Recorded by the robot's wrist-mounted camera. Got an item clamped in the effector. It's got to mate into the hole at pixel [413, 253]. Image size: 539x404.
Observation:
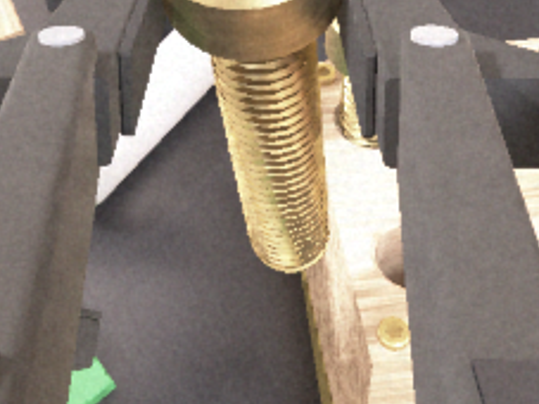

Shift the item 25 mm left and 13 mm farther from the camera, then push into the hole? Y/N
No. That move goes the wrong way. Tilt the item's rear end 3° right and 12° farther from the camera, pivoting on its leading end. Move the item 25 mm right and 13 mm farther from the camera. Then slide it straight in.
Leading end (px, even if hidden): [289, 235]
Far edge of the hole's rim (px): [414, 221]
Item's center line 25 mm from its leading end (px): [281, 177]
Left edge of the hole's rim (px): [375, 248]
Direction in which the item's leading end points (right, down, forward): [0.13, 0.62, 0.78]
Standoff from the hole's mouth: 20 mm
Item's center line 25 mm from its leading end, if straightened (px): [291, 152]
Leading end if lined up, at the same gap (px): [422, 196]
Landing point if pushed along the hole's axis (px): [288, 291]
